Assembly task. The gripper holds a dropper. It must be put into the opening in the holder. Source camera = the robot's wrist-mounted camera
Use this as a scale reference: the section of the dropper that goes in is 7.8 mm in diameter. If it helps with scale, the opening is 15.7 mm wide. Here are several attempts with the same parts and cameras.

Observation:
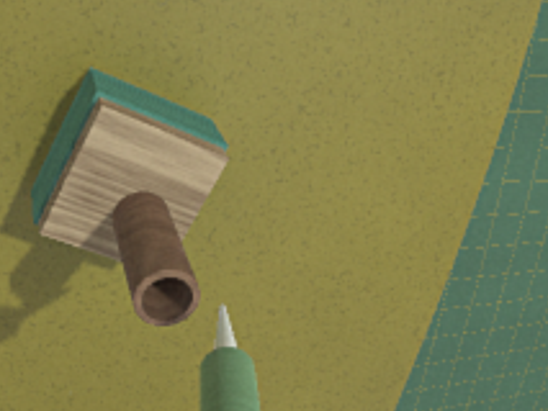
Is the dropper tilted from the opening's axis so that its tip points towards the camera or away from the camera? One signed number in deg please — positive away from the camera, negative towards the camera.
15
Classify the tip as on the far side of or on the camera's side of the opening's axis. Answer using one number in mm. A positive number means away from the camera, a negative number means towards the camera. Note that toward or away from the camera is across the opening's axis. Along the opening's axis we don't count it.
6.1
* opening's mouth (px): [167, 299]
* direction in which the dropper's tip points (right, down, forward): [0.00, -0.33, 0.94]

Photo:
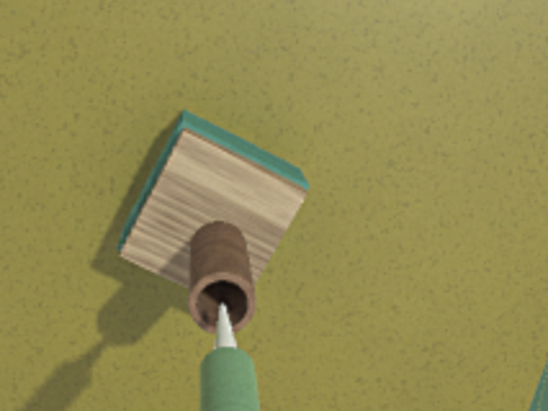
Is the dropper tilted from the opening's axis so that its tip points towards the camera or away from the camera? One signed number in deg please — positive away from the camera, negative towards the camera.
0
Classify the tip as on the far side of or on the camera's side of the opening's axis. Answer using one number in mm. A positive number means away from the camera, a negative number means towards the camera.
0.0
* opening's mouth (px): [222, 304]
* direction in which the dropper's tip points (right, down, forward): [0.00, -0.33, 0.94]

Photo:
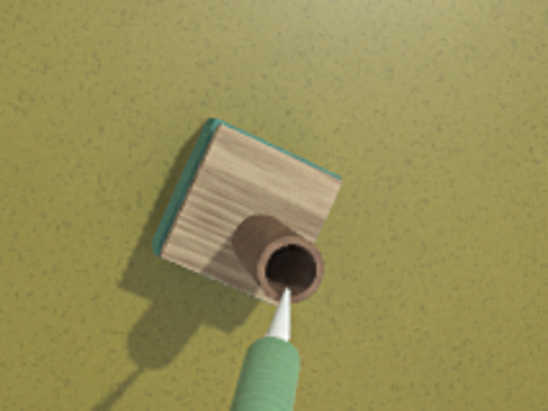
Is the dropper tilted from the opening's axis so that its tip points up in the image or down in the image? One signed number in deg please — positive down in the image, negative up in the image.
-12
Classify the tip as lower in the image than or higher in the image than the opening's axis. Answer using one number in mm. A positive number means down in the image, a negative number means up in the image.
5.8
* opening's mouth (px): [291, 270]
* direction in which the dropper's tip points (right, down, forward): [0.19, -0.38, 0.90]

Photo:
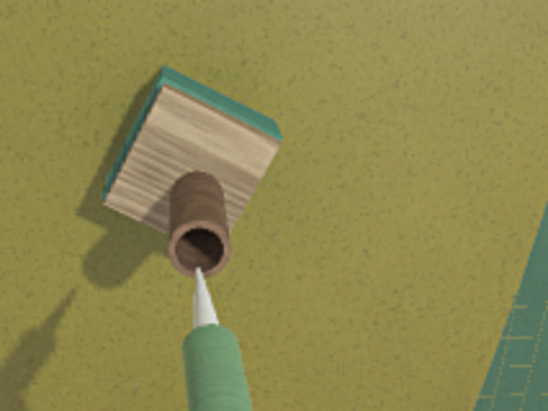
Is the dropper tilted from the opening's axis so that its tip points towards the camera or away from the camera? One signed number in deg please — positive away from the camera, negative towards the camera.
-3
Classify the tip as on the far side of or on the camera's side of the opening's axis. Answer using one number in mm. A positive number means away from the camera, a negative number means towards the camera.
-4.8
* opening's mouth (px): [199, 250]
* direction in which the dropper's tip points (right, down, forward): [-0.07, -0.45, 0.89]
